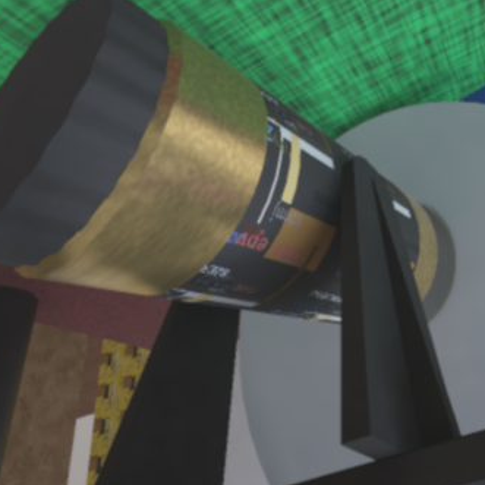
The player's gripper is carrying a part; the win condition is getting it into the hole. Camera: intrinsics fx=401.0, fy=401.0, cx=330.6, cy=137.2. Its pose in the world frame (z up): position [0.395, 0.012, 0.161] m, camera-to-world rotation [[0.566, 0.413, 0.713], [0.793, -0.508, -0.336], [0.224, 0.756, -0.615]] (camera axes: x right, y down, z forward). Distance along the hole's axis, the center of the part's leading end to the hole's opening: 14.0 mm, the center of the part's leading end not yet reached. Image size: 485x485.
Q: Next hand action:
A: It's lined up and straight, so push it straight in.

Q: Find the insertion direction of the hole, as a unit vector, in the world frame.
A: [1.00, 0.00, 0.00]
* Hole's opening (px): (387,259)
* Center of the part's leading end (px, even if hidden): (373,253)
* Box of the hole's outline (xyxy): [333, 196, 451, 332]
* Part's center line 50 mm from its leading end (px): (307,225)
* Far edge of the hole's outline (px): (338,238)
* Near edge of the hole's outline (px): (447,285)
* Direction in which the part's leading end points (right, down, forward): [0.56, 0.41, 0.71]
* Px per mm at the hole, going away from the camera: 1.8
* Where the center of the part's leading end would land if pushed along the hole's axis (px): (387,259)
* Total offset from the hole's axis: 0.4 mm
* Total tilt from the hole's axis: 0°
